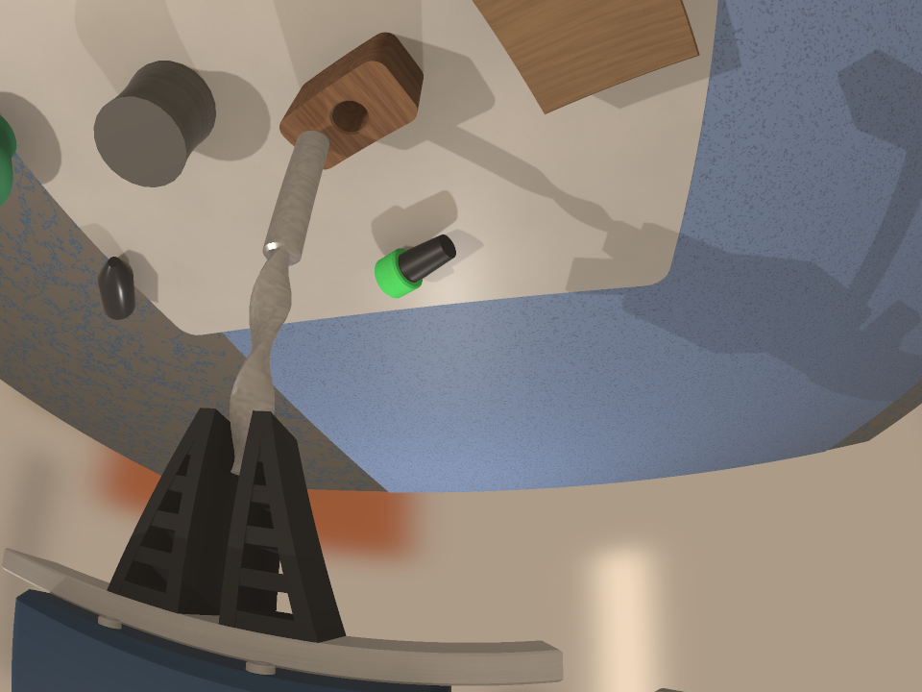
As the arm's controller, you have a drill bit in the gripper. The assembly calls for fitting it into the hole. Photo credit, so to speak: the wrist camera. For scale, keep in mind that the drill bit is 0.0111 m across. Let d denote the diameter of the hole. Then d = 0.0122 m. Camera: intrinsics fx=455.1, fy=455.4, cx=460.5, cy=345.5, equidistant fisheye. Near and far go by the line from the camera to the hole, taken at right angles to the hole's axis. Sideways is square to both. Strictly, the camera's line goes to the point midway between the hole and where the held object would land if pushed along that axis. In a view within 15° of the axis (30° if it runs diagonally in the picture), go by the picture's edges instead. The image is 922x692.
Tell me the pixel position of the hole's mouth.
(349, 117)
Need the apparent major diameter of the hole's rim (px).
37 px
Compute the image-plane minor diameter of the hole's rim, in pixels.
31 px
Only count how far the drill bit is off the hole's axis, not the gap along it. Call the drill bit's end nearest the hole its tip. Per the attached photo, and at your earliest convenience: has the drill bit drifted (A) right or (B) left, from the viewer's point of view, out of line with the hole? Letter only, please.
B
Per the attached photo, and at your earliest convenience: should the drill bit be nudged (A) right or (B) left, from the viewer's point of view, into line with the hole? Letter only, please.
A
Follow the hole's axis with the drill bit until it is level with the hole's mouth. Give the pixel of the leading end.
(317, 133)
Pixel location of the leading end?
(314, 140)
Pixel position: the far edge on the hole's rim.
(343, 131)
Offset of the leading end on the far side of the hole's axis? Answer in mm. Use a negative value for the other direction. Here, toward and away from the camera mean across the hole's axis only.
10.4
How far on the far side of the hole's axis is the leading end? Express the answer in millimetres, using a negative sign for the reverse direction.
10.4
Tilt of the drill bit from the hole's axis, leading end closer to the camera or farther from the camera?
closer
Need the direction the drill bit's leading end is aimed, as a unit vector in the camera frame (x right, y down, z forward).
[0.01, -0.92, 0.39]
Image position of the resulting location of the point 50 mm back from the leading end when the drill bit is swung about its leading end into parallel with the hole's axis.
(270, 249)
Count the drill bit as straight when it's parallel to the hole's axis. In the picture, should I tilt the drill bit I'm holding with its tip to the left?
No
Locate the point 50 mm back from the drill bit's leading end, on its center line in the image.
(278, 266)
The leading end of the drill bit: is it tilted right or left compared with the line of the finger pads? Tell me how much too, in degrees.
0 deg
